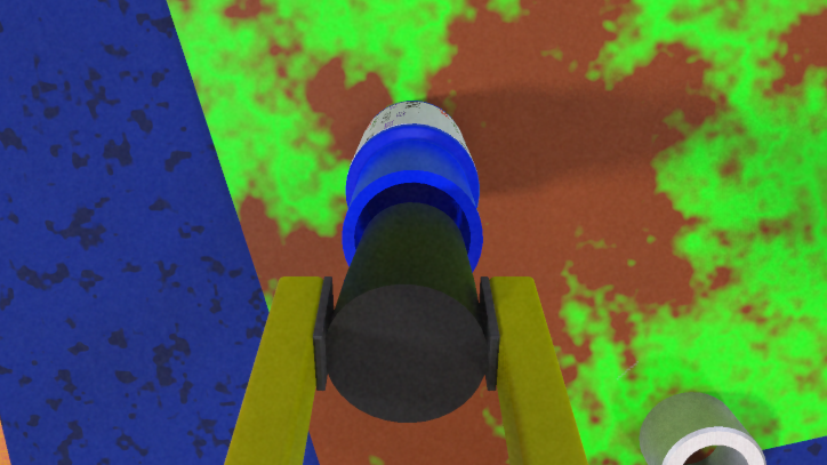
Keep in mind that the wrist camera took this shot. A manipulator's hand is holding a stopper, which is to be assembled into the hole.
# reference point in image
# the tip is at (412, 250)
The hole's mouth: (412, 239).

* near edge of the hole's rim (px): (412, 182)
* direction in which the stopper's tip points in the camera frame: [0.04, -0.37, 0.93]
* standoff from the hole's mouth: 7.7 mm
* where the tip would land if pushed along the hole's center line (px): (412, 239)
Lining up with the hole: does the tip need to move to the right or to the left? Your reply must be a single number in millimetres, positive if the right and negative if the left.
0.0
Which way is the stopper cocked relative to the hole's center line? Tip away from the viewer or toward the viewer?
toward
